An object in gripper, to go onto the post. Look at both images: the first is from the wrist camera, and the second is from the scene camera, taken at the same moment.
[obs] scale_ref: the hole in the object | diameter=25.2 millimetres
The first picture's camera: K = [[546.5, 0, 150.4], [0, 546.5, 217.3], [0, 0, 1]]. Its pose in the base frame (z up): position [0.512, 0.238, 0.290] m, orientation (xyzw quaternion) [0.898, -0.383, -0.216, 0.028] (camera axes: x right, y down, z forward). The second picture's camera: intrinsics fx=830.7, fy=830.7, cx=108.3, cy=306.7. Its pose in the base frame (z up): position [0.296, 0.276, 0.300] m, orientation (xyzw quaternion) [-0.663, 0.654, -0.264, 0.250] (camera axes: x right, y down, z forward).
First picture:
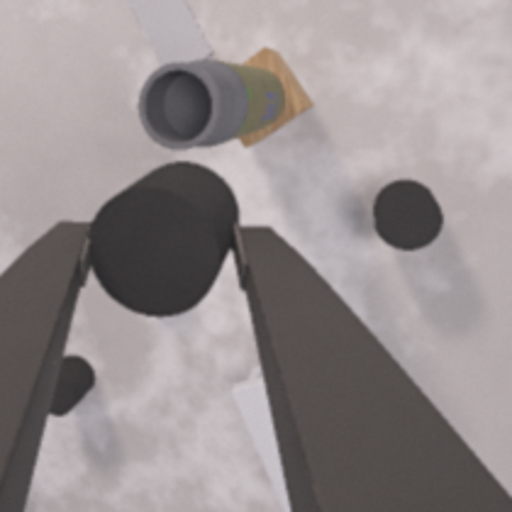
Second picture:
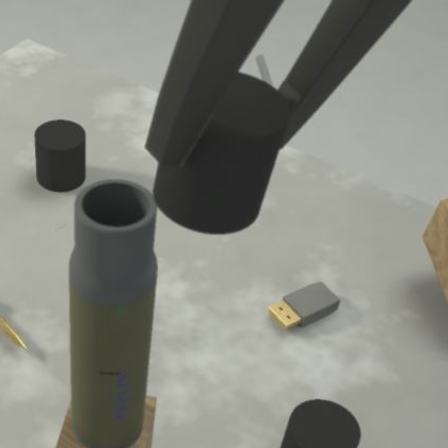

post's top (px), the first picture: (177, 106)
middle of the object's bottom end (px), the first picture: (184, 215)
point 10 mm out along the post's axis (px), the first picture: (165, 108)
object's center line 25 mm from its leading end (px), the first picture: (156, 247)
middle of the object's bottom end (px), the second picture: (206, 199)
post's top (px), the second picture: (115, 204)
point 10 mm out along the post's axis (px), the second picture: (116, 176)
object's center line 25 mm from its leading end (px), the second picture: (227, 117)
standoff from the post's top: 15.1 mm
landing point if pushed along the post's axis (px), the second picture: (200, 242)
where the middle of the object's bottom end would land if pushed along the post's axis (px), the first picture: (201, 204)

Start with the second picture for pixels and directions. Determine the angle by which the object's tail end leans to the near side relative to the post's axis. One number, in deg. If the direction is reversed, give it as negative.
-1

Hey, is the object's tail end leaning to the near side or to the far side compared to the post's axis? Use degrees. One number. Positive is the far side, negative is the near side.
1

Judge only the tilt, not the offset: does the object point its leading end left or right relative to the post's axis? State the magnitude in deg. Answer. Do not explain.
left, 5°

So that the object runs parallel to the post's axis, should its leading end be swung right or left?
right

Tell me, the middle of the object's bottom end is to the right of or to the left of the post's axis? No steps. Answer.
right

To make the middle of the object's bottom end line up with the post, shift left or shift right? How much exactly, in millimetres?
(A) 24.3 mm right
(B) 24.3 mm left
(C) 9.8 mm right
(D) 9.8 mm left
B

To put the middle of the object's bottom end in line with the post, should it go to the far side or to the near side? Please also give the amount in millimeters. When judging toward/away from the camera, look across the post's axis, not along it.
far side, 12.8 mm

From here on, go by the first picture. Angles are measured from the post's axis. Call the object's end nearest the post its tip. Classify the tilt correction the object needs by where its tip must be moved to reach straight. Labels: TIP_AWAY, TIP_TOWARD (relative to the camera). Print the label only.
TIP_TOWARD
